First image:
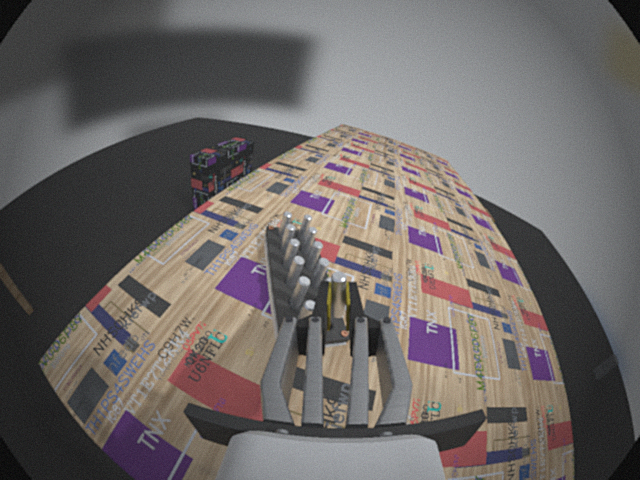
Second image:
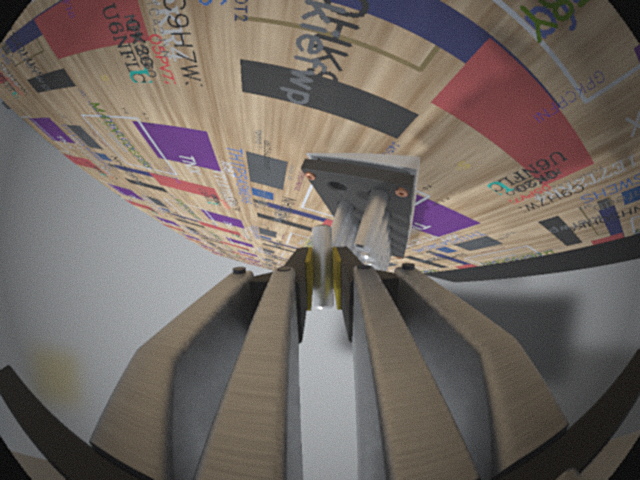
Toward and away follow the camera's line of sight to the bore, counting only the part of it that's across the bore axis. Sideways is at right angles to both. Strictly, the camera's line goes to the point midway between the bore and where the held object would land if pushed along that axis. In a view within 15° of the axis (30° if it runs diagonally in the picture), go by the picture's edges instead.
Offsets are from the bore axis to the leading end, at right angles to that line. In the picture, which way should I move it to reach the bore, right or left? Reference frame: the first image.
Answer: left
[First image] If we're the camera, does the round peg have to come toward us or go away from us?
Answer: away from us
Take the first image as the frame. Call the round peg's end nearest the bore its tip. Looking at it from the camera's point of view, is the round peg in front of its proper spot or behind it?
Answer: front
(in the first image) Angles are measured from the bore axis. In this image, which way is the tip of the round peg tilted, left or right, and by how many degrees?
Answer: Right, 19 degrees
